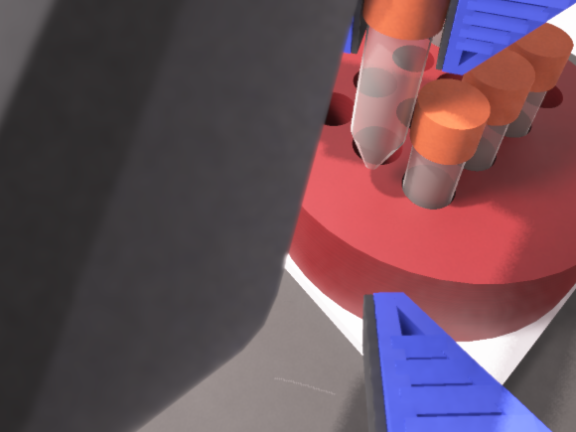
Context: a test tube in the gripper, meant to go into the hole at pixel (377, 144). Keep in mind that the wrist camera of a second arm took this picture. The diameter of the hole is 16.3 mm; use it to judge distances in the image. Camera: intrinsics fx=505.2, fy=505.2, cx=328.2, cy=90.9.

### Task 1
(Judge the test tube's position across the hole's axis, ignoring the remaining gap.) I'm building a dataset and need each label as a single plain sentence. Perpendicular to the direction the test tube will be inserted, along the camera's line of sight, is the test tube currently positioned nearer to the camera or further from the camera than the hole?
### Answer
It is positioned nearer to the camera.

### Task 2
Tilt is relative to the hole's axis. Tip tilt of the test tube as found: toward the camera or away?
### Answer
As found, the tip is tilted 3.3° toward the camera.

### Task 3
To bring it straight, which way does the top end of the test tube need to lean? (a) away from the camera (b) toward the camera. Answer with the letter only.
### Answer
b

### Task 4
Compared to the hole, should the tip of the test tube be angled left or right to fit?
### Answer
Right.

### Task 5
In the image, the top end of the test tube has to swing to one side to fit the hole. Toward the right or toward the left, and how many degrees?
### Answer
Toward the left, 1.8°

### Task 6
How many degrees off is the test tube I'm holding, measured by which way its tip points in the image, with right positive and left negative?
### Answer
-1.8°

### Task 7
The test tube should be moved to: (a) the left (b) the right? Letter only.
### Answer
b

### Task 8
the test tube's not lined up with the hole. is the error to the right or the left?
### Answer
to the left

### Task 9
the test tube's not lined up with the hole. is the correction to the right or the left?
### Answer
to the right
